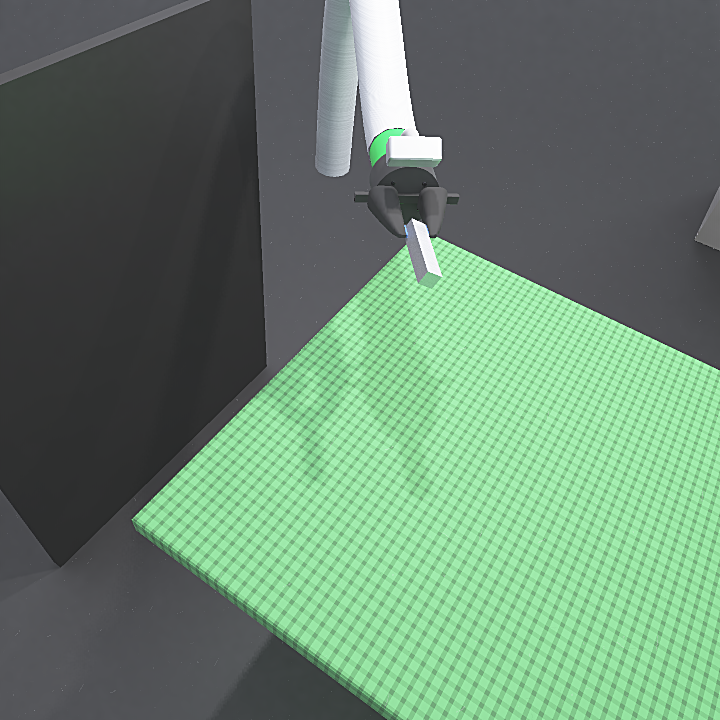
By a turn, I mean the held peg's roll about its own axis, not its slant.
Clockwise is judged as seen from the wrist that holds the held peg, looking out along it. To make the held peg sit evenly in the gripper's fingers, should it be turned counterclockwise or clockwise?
clockwise
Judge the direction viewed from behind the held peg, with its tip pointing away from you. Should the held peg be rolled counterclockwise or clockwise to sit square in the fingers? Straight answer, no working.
clockwise
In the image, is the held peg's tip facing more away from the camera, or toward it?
toward
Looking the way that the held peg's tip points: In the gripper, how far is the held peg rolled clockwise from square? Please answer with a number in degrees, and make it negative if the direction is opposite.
-25
